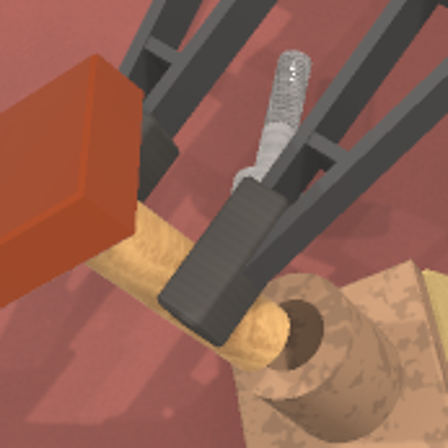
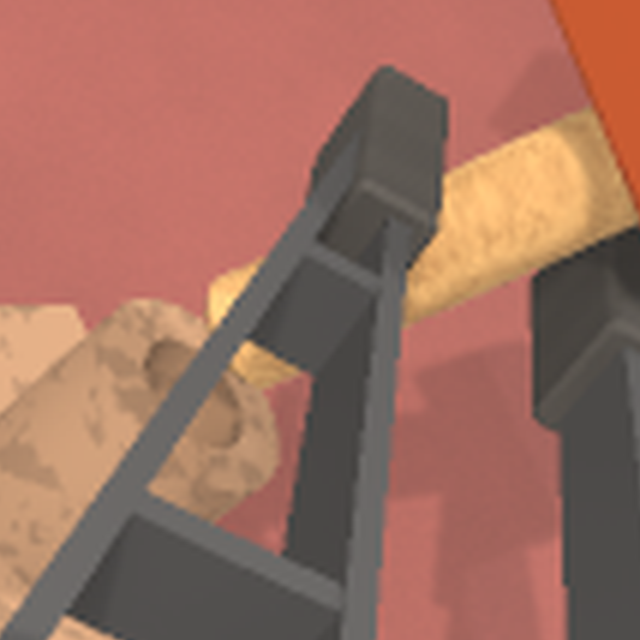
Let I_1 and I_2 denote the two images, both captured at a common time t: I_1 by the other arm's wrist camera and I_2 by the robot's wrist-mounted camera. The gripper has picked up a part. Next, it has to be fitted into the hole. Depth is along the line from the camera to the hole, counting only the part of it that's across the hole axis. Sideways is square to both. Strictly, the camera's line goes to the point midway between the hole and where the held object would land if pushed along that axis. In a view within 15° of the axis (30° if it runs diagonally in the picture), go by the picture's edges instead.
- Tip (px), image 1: [266, 342]
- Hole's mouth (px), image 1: [289, 334]
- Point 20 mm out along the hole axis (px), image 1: [217, 273]
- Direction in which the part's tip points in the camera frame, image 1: [0.55, 0.51, 0.66]
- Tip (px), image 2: [229, 338]
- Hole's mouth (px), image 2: [194, 393]
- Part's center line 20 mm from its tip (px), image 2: [458, 235]
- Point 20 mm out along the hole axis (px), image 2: [376, 244]
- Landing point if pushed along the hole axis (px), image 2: [194, 367]
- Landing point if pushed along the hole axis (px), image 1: [280, 354]
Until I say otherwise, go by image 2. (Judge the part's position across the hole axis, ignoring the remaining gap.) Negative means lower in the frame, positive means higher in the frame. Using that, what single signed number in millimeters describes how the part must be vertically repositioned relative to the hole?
-2 mm
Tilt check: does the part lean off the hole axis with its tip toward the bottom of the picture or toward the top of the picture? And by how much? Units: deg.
14° up
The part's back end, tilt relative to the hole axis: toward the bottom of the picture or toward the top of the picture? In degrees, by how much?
14° down
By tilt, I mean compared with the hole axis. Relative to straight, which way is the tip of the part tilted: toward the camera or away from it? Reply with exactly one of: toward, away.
toward
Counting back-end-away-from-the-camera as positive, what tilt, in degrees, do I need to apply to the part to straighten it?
-7 degrees
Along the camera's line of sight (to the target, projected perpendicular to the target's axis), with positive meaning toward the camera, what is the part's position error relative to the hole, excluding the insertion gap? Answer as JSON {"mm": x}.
{"mm": -2}
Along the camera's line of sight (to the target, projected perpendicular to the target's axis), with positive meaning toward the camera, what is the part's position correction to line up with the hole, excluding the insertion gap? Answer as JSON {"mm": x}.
{"mm": 2}
